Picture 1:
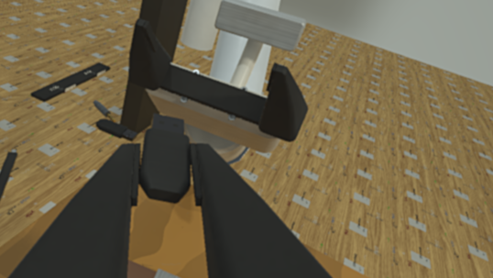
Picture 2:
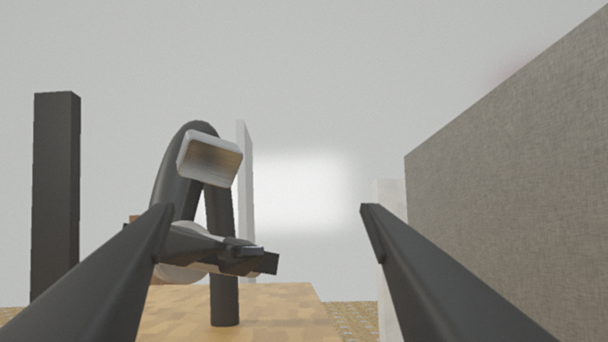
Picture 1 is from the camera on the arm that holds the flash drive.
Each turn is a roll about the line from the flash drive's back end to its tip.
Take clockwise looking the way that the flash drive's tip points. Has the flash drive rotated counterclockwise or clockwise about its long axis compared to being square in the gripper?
clockwise

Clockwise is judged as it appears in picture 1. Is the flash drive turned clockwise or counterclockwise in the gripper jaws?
clockwise
